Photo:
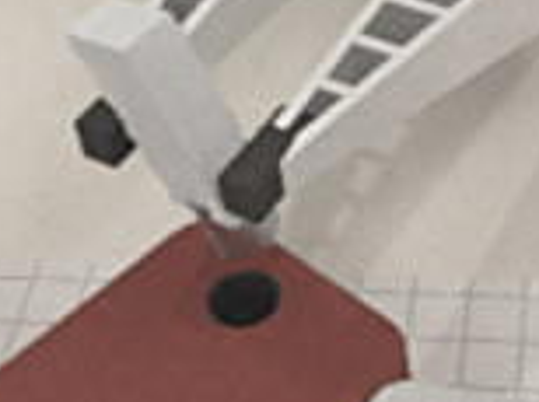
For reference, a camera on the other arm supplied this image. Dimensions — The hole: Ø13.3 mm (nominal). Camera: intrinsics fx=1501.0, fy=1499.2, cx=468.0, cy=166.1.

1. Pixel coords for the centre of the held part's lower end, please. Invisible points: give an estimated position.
x=250, y=236
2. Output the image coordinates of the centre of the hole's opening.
x=244, y=298
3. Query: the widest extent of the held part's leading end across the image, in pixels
67 px
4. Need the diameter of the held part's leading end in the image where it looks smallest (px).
38 px
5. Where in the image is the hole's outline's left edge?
x=209, y=306
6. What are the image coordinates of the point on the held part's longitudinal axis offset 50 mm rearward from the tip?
x=119, y=28
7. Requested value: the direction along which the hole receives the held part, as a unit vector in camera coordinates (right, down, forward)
[0.05, 0.69, 0.72]
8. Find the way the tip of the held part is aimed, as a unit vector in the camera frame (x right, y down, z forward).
[0.35, 0.72, 0.60]
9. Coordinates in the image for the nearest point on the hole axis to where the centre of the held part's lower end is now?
x=233, y=256
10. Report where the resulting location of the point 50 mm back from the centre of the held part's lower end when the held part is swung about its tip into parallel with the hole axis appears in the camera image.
x=204, y=32
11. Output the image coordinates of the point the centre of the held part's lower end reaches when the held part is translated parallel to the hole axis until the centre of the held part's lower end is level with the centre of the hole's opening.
x=260, y=278
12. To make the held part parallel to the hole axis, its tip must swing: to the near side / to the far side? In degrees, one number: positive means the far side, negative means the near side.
+10.7
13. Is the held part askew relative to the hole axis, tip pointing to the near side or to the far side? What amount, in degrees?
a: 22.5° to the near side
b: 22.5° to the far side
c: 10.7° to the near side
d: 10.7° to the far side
c
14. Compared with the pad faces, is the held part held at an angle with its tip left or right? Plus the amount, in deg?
Right, 18.8°
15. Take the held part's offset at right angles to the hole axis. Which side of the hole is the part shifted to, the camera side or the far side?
The far side, 3.8 mm.
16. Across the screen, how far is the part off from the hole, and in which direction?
3.8 mm to the right
